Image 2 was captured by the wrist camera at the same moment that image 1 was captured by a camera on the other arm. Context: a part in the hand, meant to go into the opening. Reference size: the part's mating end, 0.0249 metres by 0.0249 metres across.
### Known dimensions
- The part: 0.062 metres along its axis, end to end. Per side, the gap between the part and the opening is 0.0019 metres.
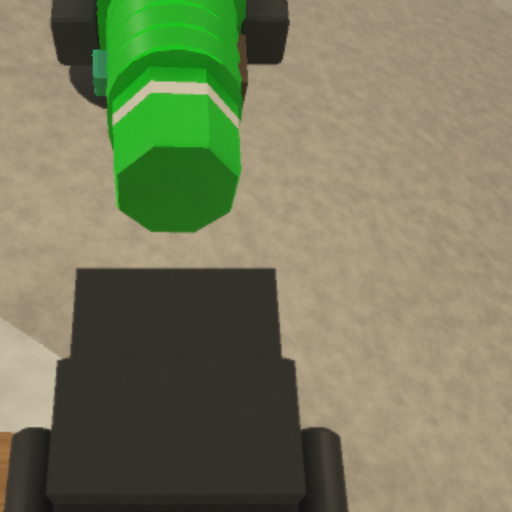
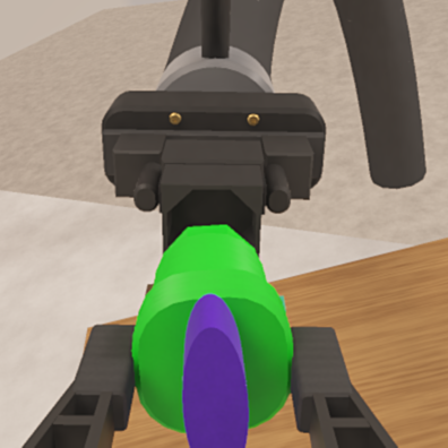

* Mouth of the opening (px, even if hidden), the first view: [175, 326]
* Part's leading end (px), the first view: [176, 194]
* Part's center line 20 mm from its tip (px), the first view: [173, 109]
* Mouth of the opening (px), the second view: [211, 230]
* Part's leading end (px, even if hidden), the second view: [209, 267]
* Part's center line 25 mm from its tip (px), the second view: [211, 309]
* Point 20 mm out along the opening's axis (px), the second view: [210, 261]
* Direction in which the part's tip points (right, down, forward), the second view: [-0.04, -0.24, 0.97]
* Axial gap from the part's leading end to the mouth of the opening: 28.9 mm
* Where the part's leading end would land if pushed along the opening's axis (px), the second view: [211, 220]
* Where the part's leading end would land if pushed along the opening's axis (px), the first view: [176, 314]

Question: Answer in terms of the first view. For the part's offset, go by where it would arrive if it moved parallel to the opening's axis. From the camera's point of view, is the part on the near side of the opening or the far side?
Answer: The near side.

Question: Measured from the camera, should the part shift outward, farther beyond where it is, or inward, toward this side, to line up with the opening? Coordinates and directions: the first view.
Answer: Outward

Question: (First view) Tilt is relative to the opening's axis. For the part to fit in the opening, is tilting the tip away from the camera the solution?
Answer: No

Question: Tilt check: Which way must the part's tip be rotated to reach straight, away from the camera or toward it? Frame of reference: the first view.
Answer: The tip must be rotated 8.5° toward the camera.

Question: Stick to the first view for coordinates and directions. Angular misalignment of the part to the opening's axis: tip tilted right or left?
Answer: Right

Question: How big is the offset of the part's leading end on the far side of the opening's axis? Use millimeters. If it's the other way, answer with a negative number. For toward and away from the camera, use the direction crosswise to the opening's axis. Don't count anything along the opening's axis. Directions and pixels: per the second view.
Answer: -3.5

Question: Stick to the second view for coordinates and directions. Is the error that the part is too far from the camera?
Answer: No
